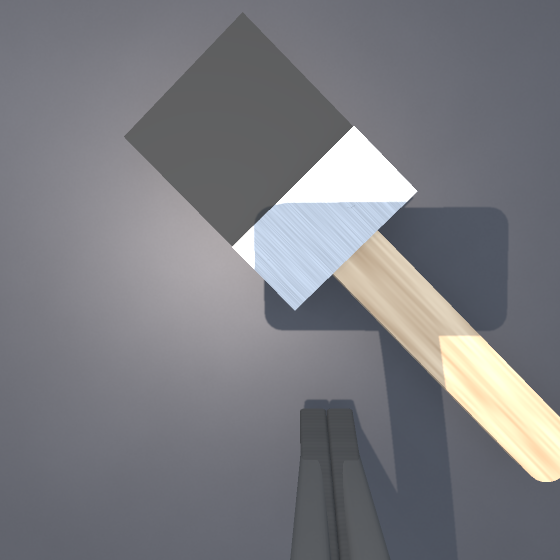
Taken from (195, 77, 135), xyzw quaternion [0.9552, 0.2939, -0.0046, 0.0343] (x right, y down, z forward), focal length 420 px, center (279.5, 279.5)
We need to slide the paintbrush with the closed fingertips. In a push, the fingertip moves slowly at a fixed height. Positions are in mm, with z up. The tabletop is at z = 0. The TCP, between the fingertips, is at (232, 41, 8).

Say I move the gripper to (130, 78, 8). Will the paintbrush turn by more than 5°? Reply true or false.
false

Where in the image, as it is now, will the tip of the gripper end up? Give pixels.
(117, 128)
